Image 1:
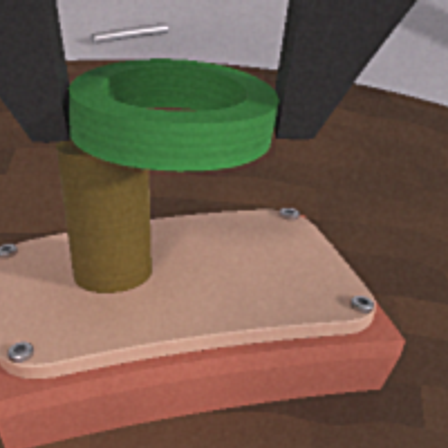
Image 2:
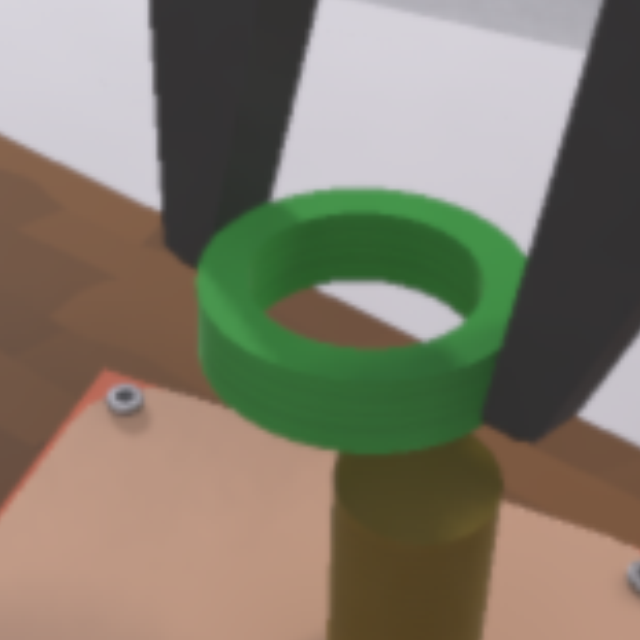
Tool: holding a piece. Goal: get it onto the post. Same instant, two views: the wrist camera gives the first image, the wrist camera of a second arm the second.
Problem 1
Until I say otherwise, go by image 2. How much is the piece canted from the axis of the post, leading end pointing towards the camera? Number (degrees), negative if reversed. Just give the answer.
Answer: 7
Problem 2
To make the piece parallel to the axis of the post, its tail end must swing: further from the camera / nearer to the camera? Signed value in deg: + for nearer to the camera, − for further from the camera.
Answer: 7
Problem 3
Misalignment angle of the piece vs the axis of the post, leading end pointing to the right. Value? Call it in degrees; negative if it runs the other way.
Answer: 1
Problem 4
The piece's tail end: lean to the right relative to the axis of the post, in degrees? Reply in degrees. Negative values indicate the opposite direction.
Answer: -1
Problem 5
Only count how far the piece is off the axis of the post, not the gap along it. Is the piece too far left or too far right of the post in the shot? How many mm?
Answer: Left, 7.0 mm
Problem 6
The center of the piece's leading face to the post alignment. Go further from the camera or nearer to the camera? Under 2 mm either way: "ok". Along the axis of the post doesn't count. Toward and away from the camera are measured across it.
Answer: Nearer
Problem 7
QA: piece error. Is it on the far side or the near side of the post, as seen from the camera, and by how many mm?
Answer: Far side, 14.7 mm
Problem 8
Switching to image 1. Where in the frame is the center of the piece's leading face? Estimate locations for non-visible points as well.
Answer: x=170, y=130
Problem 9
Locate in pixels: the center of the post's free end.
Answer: x=101, y=140
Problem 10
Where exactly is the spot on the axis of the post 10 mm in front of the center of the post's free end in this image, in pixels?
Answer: x=98, y=98
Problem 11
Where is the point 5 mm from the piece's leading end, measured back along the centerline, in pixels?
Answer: x=172, y=108
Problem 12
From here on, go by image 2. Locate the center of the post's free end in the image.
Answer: x=417, y=477
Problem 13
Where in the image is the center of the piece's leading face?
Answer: x=362, y=347
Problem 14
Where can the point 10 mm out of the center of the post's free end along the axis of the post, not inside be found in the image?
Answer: x=423, y=414
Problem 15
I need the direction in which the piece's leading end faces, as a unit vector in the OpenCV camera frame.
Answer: [0.02, 0.82, 0.58]
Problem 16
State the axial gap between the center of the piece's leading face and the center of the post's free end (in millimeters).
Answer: 4.7 mm
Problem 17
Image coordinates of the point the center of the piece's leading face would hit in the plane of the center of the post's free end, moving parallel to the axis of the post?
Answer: x=360, y=377
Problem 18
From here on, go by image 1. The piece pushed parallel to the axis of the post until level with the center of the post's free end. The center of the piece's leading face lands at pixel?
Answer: x=171, y=151
